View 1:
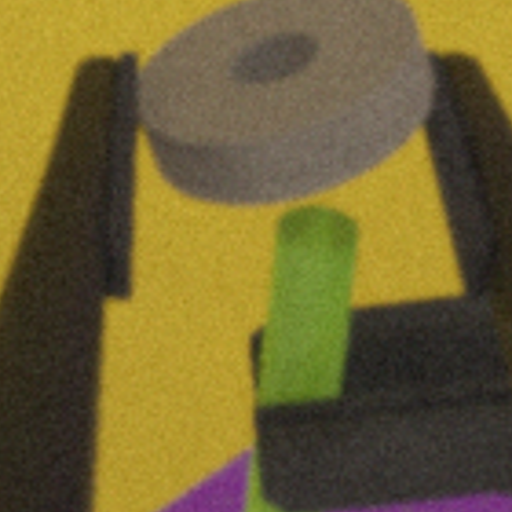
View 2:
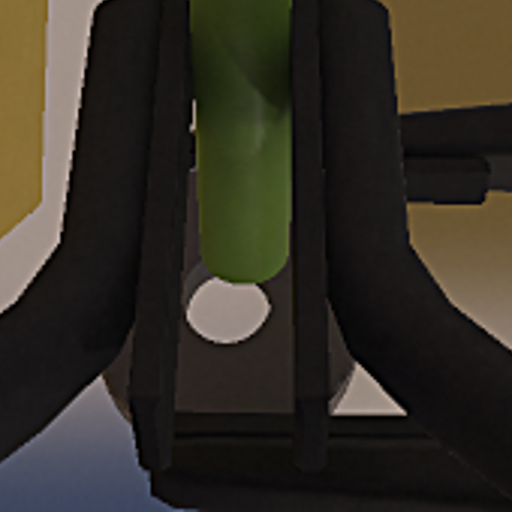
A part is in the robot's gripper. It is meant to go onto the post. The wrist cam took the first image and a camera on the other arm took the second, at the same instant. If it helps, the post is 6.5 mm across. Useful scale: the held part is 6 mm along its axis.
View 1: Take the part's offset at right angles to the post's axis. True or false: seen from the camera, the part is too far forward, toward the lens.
False

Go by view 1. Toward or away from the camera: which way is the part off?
Away from the camera

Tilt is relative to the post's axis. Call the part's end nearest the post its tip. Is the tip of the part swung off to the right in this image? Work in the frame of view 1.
Yes.

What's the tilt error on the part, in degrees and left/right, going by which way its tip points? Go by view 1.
20.1° right
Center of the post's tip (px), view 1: (318, 228)
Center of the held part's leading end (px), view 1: (294, 121)
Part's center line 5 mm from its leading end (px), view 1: (276, 65)
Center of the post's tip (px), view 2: (244, 247)
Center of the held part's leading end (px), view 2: (226, 295)
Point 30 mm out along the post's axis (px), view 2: (249, 489)
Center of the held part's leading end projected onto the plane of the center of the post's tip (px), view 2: (224, 219)
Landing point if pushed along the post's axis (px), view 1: (284, 215)

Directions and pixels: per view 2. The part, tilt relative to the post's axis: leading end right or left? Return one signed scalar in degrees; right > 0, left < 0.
-0.6
